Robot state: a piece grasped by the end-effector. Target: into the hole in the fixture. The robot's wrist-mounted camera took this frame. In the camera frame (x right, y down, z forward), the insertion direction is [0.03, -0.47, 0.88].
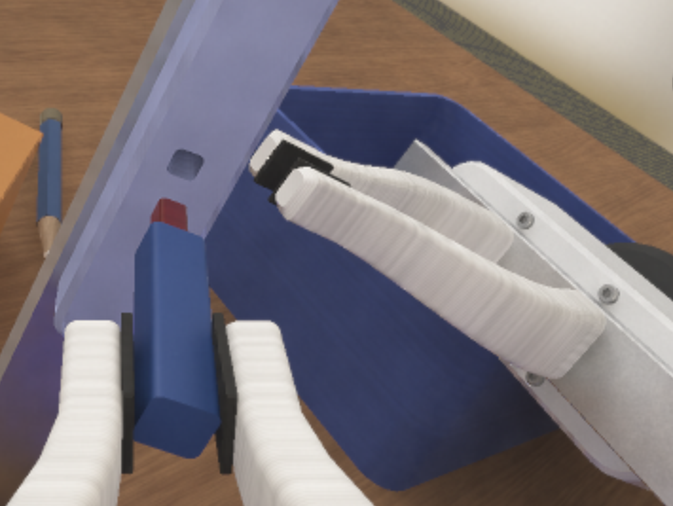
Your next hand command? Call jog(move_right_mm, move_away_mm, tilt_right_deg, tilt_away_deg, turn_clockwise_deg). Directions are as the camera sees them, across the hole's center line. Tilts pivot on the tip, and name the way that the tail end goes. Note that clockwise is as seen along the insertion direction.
jog(3.2, 0.3, 0, 0, 0)

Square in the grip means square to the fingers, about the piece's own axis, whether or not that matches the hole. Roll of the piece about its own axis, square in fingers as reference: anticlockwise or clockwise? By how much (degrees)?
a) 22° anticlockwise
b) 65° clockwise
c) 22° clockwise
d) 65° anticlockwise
c

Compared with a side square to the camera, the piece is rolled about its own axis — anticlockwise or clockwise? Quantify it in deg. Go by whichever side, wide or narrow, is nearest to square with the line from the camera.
clockwise, 26°
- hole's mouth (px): x=185, y=164
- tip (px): x=168, y=211
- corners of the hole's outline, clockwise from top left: x=177, y=146, x=206, y=157, x=193, y=182, x=164, y=171
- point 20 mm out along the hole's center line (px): x=189, y=229
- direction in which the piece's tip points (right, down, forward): [0.03, -0.47, 0.88]
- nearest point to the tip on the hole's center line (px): x=188, y=212
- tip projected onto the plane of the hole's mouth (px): x=167, y=164
